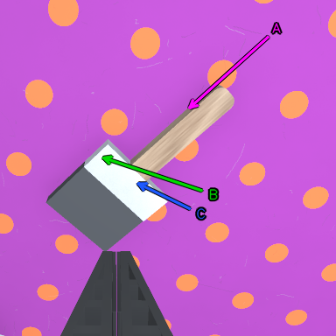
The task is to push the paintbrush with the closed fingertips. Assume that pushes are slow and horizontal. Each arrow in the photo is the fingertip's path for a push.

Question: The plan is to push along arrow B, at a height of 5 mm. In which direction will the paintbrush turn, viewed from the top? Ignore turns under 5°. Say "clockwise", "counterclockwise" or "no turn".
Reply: counterclockwise
